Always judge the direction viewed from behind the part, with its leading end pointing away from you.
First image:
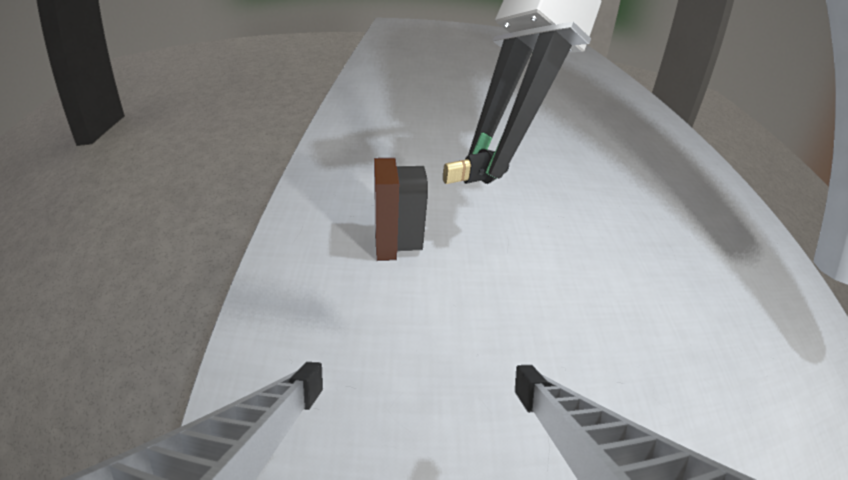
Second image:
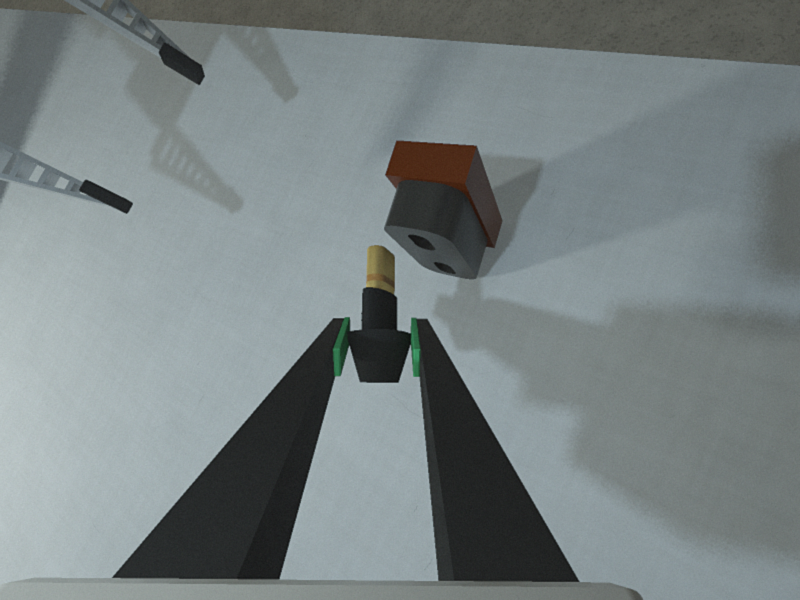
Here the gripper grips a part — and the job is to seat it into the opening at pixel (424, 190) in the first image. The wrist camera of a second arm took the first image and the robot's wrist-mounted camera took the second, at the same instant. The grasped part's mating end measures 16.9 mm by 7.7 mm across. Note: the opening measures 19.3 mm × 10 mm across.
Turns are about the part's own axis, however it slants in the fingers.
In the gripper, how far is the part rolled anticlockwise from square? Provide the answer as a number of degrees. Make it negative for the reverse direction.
22

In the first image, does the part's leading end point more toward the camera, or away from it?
Toward

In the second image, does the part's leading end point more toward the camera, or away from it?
Away
